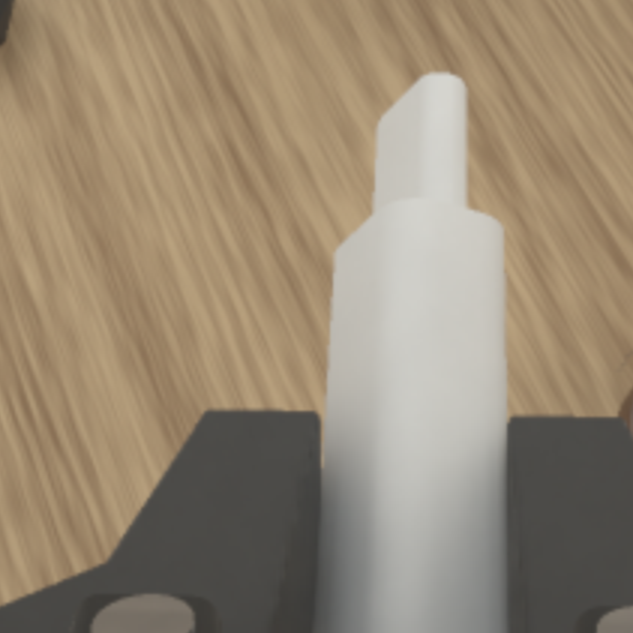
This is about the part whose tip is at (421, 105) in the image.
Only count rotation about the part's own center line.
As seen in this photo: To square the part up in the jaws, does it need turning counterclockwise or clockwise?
Counterclockwise
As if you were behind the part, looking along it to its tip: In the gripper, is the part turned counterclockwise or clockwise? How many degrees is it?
29.3 deg clockwise
